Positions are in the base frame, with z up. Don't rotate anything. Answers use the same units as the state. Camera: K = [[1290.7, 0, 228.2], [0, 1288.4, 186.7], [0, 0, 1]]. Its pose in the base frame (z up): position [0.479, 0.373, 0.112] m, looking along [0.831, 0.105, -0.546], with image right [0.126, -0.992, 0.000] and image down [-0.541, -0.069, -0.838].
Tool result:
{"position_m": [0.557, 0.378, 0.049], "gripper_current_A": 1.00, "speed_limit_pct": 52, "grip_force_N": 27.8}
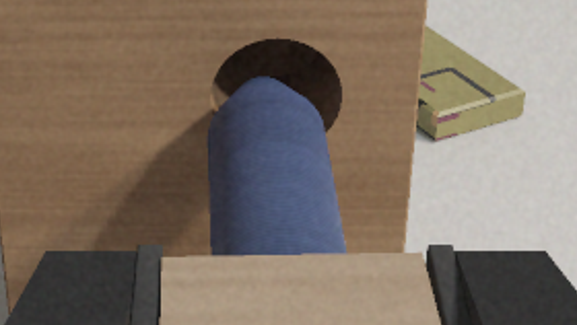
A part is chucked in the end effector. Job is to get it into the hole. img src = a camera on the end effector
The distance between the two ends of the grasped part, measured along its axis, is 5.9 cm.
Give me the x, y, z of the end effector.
[0.557, 0.378, 0.049]
